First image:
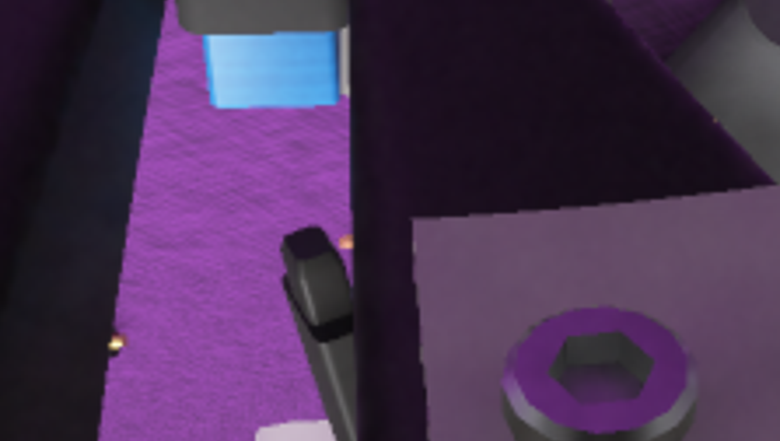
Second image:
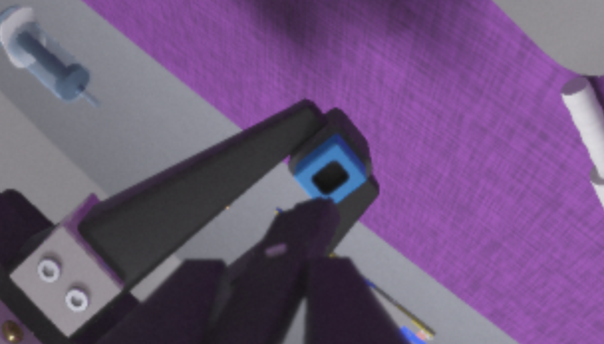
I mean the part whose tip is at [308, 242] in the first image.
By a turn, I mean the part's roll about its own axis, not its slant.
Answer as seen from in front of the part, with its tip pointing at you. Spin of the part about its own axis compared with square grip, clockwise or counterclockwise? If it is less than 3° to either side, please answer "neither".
clockwise

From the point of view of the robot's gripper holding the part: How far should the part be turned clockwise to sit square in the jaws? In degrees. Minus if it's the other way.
18

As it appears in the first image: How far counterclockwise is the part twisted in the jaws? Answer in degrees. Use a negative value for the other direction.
-18

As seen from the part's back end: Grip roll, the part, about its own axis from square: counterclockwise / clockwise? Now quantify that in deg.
counterclockwise, 18°

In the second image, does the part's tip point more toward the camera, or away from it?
away
